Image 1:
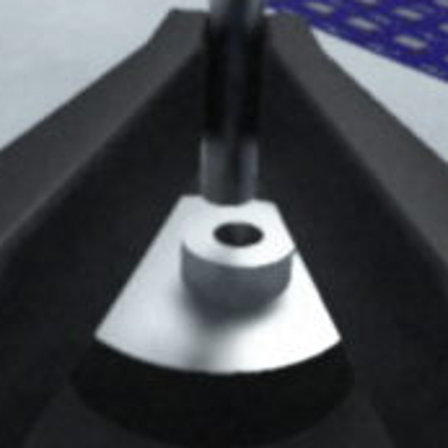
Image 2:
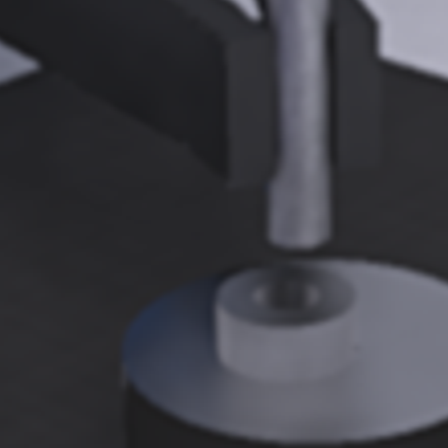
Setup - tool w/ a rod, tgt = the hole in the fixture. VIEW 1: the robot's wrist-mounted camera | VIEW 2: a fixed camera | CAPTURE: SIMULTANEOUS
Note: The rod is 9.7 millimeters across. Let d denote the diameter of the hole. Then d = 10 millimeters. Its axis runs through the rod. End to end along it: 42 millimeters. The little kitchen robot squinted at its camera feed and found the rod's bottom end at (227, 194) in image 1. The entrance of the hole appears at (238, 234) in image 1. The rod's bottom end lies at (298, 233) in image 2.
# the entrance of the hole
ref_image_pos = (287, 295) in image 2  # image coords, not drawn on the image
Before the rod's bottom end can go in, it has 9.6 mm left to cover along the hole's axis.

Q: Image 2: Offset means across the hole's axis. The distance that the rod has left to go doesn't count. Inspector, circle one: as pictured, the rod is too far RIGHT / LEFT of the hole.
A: Right
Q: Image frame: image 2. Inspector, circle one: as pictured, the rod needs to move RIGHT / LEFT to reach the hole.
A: Left
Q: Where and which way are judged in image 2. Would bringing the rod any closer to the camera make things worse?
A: No
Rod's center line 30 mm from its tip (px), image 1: (235, 43)
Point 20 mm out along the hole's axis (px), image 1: (244, 142)
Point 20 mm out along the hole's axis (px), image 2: (284, 176)
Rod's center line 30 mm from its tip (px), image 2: (295, 50)
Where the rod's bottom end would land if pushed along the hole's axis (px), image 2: (299, 289)
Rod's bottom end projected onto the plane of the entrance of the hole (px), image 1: (225, 237)
